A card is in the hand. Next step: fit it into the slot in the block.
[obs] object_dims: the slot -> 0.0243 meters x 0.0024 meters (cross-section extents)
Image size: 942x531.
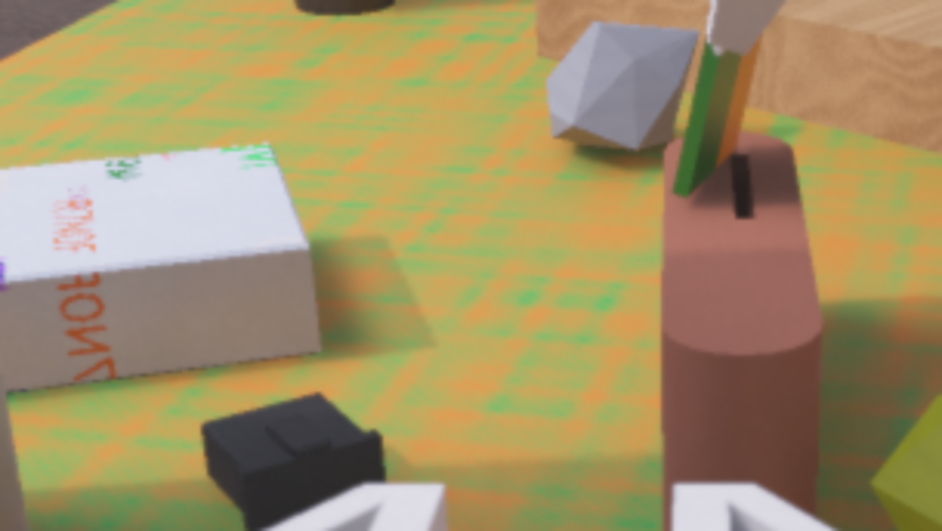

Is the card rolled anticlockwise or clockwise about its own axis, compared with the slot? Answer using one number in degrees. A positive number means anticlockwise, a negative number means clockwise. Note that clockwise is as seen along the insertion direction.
-16
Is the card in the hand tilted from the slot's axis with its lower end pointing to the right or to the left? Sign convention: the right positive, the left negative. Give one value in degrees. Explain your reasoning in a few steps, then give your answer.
Lower end at [705, 170]
10 mm back along its center line: [722, 96]
If it were straight, that would be at [705, 94]
The difference has a component of 17.0 px to the right
At about 7.97 px/mm, that's 17.0 / 7.97 = 2.1 mm
Its top leans asin(2.1 / 10) = 12° that way, so its lower end points to the left
So: -12
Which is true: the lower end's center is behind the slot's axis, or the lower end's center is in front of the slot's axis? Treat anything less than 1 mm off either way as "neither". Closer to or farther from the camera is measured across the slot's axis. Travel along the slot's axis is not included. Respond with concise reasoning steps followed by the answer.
Lower end at [705, 170], slot at [741, 185]
Gap along the axis ≈ 0.9 mm
Pushed straight in, it lands at [705, 177]
Its miss has a component of 7.6 px away from the viewer
Scale that way ≈ 2.59 px/mm
Offset = 7.6 / 2.59 = 2.9 mm
So: behind
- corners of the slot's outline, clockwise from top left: [730, 154], [748, 154], [754, 218], [734, 218]
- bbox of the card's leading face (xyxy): [671, 145, 735, 199]
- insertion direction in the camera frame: [0.00, 0.88, 0.47]
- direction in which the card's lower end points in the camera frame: [-0.21, 0.86, 0.46]
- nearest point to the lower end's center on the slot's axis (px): [741, 178]
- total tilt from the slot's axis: 12°
